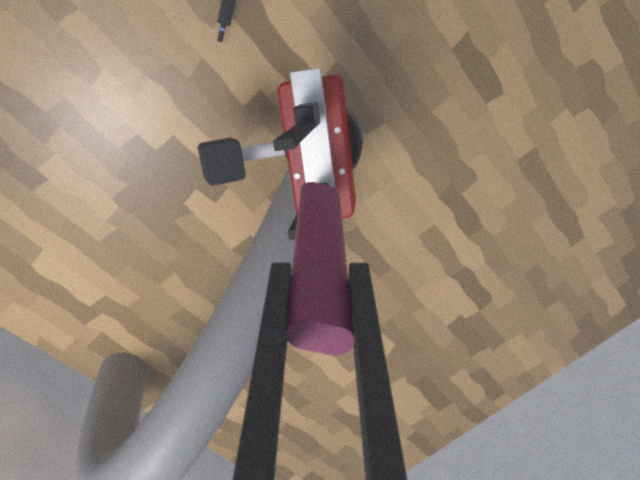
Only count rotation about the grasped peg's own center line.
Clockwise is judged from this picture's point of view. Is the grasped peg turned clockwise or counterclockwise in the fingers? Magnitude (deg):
Clockwise, 15°
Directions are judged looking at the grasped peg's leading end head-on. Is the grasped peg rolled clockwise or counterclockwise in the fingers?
Counterclockwise
